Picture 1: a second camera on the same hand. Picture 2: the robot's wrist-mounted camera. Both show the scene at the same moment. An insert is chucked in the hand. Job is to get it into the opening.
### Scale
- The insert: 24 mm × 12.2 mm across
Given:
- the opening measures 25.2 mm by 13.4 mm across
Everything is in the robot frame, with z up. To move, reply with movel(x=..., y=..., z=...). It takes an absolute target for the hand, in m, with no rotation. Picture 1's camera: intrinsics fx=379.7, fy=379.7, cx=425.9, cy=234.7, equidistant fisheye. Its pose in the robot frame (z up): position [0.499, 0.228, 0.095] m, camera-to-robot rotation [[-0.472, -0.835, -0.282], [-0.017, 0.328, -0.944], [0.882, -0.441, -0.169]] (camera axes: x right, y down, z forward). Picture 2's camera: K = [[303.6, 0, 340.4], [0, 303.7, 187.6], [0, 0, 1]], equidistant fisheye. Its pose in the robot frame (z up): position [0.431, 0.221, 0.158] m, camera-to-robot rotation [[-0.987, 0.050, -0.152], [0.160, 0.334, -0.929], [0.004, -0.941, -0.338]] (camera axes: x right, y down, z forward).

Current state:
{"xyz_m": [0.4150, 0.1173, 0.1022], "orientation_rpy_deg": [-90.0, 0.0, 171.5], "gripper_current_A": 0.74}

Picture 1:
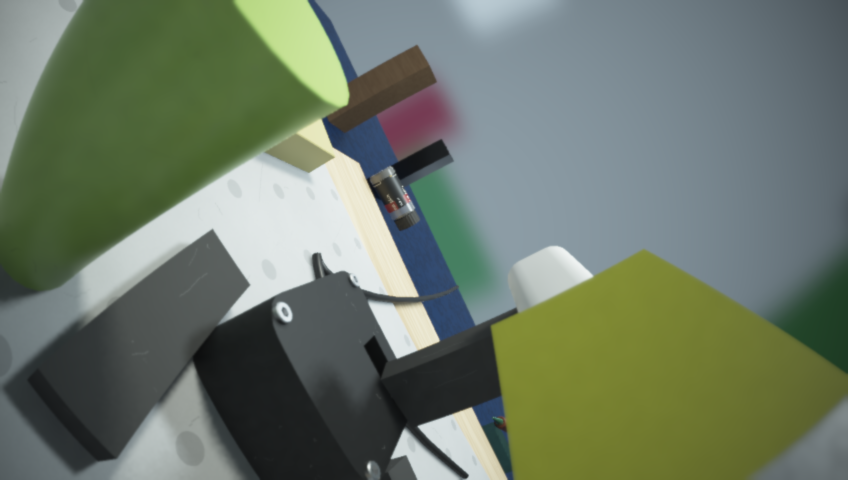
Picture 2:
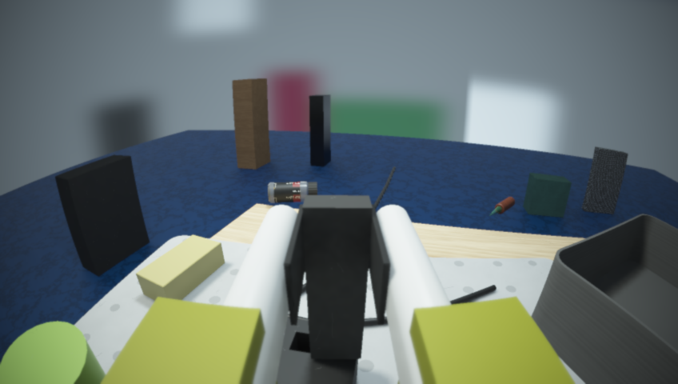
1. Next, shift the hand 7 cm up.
movel(x=0.4150, y=0.1173, z=0.1722)
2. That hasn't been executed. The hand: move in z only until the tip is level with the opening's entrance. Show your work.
Now at [0.4150, 0.1173, 0.1022]
Move by [0.0000, 0.0000, -0.0018]
x: 0.4150 + 0.0000 = 0.4150
y: 0.1173 + 0.0000 = 0.1173
z: 0.1022 - 0.0018 = 0.1004
Answer: movel(x=0.4150, y=0.1173, z=0.1004)
